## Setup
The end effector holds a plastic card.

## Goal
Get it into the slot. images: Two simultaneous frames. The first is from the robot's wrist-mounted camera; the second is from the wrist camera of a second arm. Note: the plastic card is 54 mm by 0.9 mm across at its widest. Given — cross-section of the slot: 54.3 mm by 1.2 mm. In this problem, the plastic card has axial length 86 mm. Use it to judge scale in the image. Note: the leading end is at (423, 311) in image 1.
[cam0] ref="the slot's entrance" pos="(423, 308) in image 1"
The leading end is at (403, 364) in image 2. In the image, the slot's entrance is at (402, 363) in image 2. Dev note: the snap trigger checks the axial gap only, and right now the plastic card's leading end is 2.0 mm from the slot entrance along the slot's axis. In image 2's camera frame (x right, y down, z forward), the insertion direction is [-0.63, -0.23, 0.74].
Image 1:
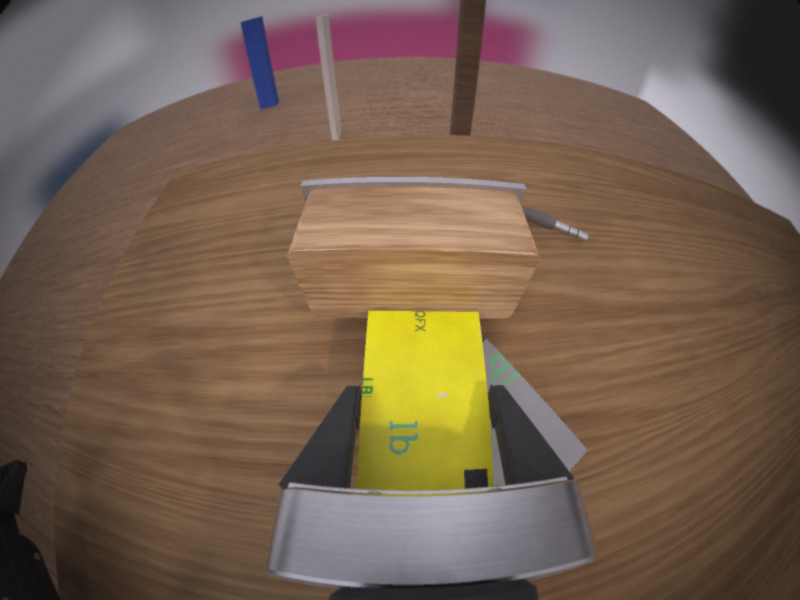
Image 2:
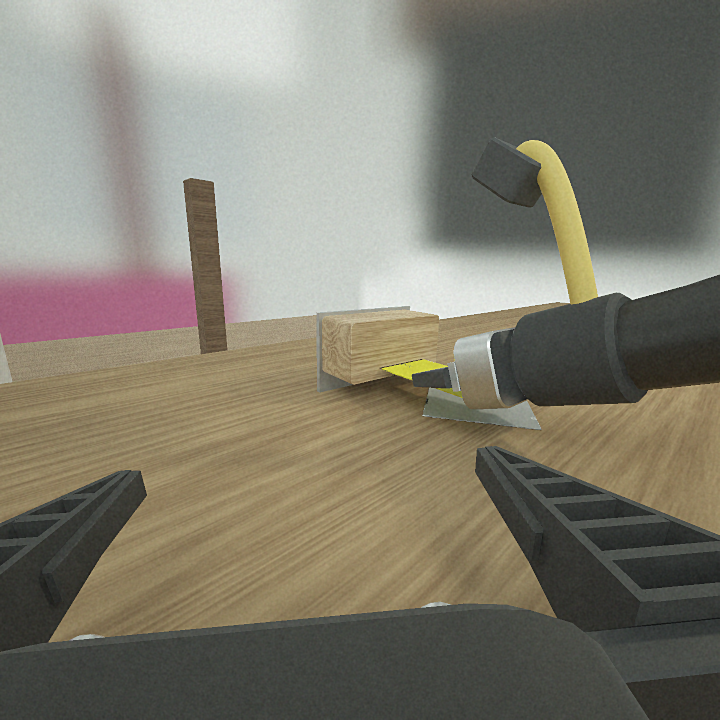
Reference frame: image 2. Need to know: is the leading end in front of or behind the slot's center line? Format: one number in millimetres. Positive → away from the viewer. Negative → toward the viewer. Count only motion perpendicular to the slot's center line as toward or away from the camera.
0.0

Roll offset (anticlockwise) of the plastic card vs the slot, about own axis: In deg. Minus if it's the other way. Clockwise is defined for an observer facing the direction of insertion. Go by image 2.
0
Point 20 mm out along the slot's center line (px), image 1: (424, 344)
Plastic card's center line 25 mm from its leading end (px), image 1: (425, 358)
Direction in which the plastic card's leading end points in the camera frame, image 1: [0.01, -0.85, 0.53]
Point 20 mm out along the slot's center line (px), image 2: (418, 368)
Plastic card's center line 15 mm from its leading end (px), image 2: (415, 368)
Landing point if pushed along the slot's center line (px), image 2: (402, 363)
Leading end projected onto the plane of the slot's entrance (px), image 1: (423, 308)
